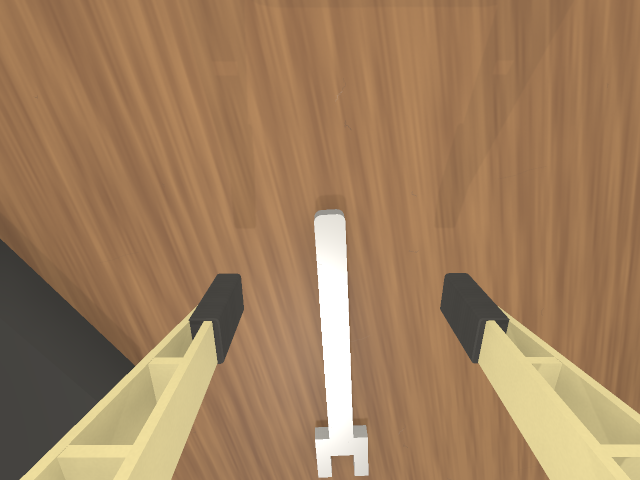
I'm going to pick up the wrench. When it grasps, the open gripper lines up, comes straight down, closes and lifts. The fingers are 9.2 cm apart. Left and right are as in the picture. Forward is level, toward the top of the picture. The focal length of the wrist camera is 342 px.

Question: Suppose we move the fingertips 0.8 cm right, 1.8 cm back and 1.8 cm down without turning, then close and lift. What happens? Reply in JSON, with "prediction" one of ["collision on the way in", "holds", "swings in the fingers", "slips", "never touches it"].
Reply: {"prediction": "never touches it"}

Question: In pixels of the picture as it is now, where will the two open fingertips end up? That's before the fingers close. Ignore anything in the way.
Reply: (268, 306) and (442, 305)

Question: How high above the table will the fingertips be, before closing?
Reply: 1.7 cm

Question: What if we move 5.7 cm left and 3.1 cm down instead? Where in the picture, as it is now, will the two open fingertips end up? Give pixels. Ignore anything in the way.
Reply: (150, 264) and (318, 264)
